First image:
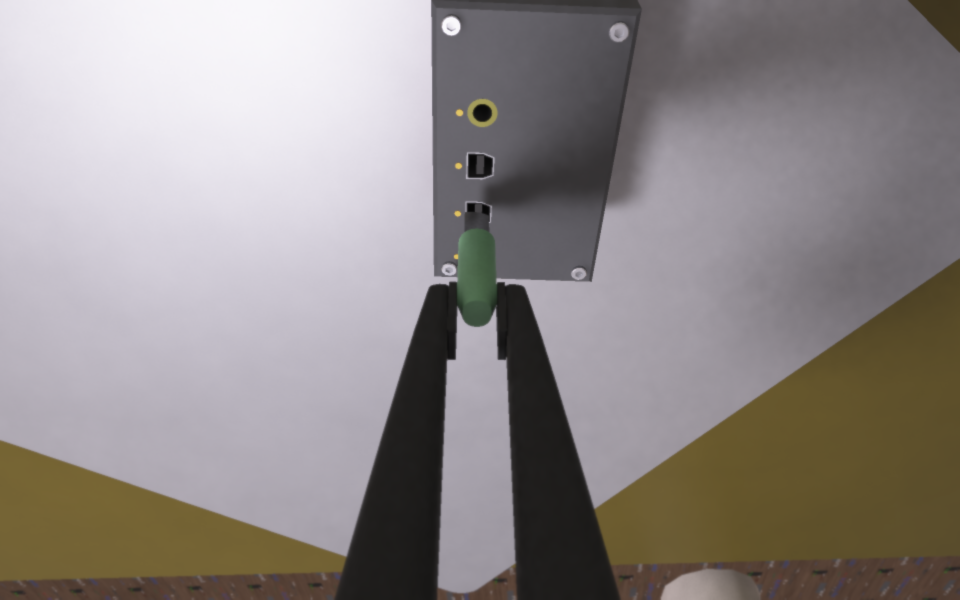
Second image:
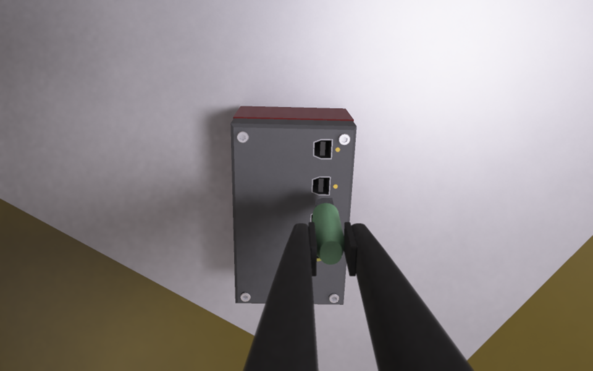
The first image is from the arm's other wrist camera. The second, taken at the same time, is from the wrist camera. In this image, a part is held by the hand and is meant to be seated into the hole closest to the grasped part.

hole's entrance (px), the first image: [478, 213]
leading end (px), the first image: [476, 222]
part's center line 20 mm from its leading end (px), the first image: [476, 262]
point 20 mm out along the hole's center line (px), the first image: [477, 250]
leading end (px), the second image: [323, 206]
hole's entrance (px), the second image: [321, 185]
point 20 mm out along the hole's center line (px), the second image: [324, 202]
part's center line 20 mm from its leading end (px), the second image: [326, 225]
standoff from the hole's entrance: 12.4 mm
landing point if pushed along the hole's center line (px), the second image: [321, 195]
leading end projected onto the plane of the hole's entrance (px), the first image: [477, 200]
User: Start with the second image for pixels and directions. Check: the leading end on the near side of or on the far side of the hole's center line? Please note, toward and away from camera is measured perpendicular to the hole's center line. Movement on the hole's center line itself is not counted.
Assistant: far side
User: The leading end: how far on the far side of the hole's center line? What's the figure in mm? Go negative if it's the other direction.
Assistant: 4.9
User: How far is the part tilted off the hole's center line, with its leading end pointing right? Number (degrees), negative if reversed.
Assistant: 1
